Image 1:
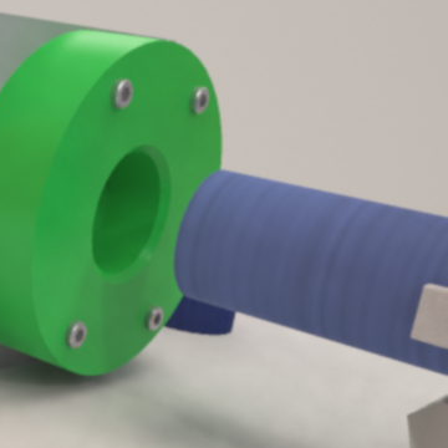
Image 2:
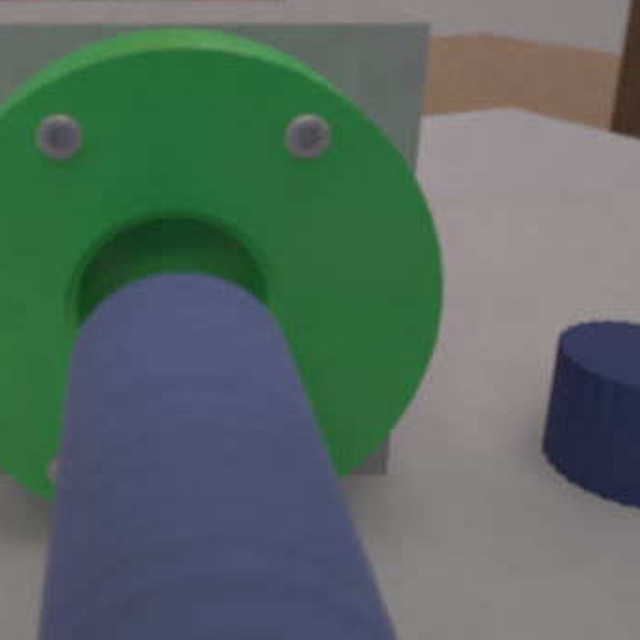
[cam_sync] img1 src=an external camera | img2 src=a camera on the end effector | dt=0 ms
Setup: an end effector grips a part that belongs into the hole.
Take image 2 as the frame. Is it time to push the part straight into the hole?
Yes. It's lined up and straight, so guide it straight in.
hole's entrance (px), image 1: (132,215)
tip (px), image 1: (208,234)
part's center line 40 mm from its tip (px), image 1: (389,281)
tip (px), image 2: (179,375)
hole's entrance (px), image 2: (173,312)
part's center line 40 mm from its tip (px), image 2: (205,588)
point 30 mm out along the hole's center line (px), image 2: (183,415)
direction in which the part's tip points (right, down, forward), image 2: [-0.01, -0.30, 0.95]
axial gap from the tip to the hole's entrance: 20 mm
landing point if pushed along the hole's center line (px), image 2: (173,312)
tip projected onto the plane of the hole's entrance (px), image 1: (132,215)

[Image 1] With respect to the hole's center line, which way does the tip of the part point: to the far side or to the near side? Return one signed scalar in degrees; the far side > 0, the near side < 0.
-1
